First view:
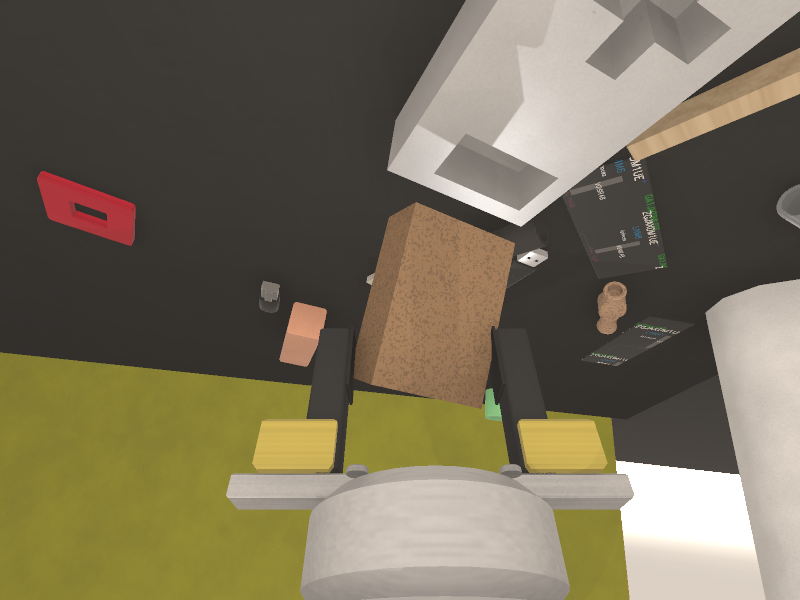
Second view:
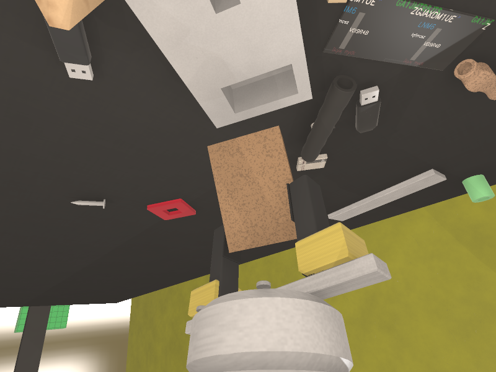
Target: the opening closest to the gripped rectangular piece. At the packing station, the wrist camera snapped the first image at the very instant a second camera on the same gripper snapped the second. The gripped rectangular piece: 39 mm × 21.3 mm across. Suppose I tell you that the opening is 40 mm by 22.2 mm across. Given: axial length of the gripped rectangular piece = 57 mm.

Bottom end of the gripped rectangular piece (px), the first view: (451, 230)
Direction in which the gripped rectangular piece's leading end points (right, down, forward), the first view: [0.23, -0.96, 0.15]
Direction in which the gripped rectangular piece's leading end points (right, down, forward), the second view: [-0.22, -0.97, 0.15]

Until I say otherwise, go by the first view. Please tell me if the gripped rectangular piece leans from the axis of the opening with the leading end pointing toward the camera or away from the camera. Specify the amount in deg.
17 degrees toward

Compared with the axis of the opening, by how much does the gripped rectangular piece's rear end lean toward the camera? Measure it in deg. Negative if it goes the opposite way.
-17
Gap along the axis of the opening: 27 mm
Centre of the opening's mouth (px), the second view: (260, 91)
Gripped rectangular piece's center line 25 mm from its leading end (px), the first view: (435, 299)

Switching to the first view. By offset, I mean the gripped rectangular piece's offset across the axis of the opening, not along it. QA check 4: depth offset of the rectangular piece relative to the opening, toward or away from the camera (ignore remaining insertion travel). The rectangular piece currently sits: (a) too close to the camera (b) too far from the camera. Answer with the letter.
a

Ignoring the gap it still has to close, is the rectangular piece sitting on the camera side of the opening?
Yes
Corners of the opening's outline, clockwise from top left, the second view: (220, 88), (291, 63), (298, 93), (235, 113)

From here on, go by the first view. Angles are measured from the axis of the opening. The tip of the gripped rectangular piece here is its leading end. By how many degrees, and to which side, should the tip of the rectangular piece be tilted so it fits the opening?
9° to the left

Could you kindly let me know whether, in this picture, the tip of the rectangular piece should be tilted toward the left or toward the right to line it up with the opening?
The tip should be tilted toward the left.
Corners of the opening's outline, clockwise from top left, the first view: (465, 133), (558, 178), (519, 210), (433, 173)

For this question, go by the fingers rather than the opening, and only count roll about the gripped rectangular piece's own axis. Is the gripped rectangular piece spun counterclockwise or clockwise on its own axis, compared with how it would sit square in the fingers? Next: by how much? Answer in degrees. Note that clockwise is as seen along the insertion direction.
25 degrees clockwise
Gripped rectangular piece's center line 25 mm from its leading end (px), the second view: (256, 184)

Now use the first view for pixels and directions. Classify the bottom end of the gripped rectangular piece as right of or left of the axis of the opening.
Left

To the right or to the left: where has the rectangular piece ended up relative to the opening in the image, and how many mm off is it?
To the left, 15 mm
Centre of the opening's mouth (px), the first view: (495, 175)
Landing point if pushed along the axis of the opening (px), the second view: (241, 104)
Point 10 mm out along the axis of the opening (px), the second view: (263, 104)

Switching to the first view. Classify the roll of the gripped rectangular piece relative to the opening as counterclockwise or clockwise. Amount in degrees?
3 degrees clockwise

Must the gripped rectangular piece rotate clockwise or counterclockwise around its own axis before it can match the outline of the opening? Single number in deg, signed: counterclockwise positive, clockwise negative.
3
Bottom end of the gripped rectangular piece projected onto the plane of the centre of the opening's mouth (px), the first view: (455, 171)
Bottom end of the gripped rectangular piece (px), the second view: (246, 141)

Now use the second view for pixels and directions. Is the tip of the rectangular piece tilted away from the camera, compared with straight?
No

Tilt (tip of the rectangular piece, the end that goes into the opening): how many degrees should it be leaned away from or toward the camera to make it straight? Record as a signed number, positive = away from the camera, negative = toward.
18°

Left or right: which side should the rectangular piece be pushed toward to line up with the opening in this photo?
right

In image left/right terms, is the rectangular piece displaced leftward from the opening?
Yes
